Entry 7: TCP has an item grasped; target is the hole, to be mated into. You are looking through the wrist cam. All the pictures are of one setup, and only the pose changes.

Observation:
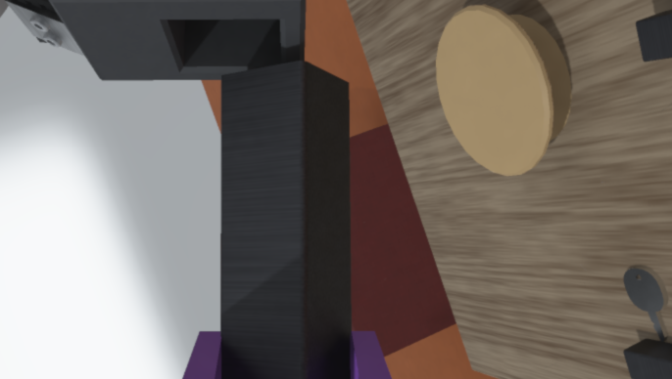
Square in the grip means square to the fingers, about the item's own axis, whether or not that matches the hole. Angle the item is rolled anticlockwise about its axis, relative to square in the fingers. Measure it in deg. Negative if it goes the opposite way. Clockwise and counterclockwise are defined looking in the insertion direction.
32
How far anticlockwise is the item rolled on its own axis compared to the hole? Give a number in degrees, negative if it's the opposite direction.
31
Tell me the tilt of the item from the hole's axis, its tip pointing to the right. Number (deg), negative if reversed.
-1
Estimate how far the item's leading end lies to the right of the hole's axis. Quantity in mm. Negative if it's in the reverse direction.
12
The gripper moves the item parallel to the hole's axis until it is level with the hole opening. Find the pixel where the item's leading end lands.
[286, 65]
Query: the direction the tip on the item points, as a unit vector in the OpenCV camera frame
[0.00, -1.00, 0.06]

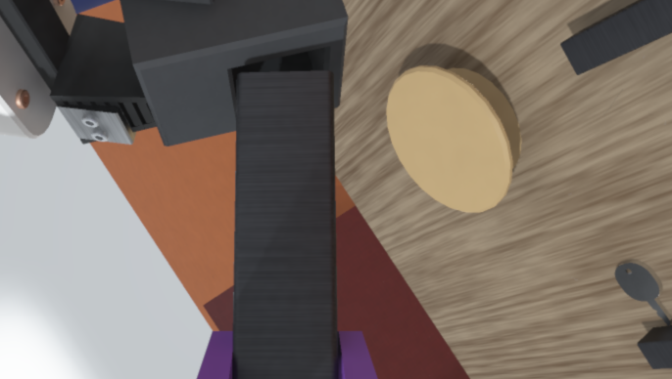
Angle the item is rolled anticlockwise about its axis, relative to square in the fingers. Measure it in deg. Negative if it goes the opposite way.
3
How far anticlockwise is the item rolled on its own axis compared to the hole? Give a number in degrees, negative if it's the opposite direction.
3
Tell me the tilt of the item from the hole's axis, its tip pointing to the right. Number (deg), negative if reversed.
15
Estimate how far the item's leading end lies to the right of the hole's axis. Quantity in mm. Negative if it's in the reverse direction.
1
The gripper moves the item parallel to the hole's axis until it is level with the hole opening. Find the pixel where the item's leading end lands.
[282, 73]
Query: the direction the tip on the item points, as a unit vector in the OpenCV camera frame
[0.00, -0.98, 0.21]
